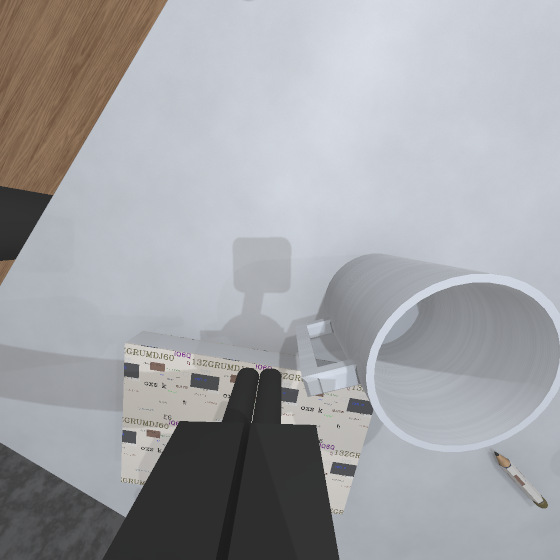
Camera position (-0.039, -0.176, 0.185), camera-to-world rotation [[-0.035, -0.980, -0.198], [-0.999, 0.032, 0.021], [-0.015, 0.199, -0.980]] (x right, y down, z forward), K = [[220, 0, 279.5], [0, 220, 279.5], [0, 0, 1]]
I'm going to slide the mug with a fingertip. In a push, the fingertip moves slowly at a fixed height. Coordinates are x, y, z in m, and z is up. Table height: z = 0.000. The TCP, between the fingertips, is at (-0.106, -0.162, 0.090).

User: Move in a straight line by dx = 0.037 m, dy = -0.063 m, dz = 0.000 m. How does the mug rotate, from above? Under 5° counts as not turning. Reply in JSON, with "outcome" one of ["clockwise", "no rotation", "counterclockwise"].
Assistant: {"outcome": "clockwise"}
